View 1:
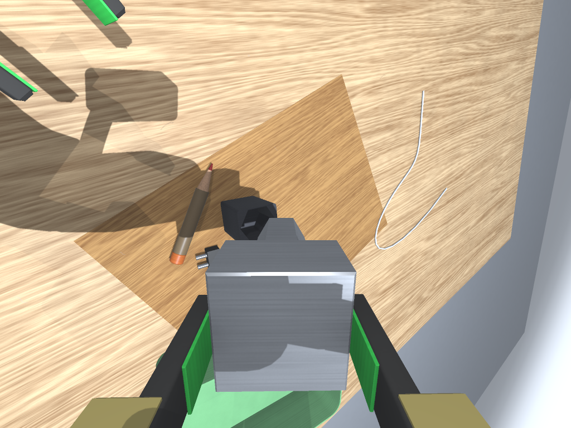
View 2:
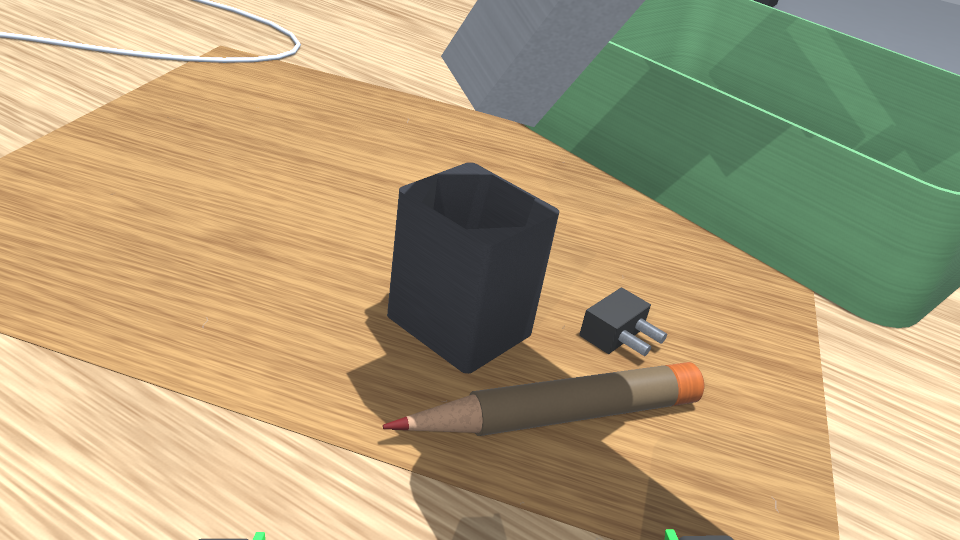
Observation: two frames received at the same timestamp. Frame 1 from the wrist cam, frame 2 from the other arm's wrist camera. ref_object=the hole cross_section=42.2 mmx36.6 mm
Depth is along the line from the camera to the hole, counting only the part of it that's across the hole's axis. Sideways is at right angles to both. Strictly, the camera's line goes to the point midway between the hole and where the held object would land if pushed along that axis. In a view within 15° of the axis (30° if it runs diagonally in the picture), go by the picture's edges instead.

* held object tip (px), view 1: x=281, y=237
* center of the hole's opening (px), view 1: x=259, y=224
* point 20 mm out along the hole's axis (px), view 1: x=267, y=229
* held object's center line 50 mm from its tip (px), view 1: x=281, y=261
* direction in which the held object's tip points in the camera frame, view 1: [-0.02, -0.25, 0.97]
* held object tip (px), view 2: x=499, y=74
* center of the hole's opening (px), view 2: x=479, y=200
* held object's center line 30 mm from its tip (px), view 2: x=549, y=8
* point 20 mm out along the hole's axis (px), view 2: x=488, y=149
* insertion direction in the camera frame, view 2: [-0.14, 0.82, 0.56]
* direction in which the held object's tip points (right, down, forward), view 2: [-0.47, 0.46, 0.76]
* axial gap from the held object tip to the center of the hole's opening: 46 mm
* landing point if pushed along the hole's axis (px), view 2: x=479, y=200
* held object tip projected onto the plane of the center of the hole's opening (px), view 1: x=259, y=224

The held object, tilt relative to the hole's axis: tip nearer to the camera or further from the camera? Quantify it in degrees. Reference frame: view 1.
further, 25°

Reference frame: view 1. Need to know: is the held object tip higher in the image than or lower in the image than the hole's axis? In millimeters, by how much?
0 mm

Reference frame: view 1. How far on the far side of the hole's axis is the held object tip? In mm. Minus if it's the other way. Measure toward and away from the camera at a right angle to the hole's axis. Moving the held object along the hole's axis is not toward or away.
0

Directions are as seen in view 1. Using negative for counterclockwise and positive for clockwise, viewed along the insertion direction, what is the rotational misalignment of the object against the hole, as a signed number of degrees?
+5°

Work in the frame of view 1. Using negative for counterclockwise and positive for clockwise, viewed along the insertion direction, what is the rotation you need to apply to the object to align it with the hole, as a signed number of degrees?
-5°
